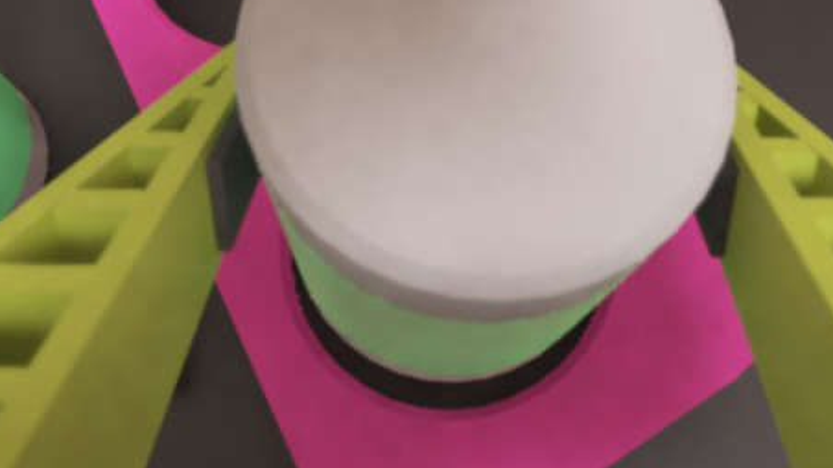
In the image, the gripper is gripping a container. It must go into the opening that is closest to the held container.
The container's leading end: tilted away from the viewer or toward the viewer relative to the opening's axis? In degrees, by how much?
away, 1 deg
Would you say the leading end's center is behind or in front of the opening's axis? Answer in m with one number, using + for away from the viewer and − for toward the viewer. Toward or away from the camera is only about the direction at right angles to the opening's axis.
0.0004
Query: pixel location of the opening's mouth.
(449, 235)
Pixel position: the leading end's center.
(450, 218)
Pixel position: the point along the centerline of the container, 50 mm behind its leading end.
(472, 117)
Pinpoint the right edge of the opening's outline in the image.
(608, 233)
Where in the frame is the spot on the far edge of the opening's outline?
(448, 90)
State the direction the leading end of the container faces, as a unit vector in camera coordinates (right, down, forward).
[-0.07, 0.48, 0.88]
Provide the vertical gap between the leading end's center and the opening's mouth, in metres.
0.0107 m
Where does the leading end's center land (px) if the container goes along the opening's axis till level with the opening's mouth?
(450, 233)
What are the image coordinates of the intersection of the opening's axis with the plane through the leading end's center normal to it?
(449, 219)
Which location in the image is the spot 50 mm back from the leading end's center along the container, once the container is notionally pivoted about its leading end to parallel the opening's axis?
(449, 113)
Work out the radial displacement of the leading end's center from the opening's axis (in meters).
0.0004 m
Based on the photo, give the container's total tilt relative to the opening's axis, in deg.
4 deg
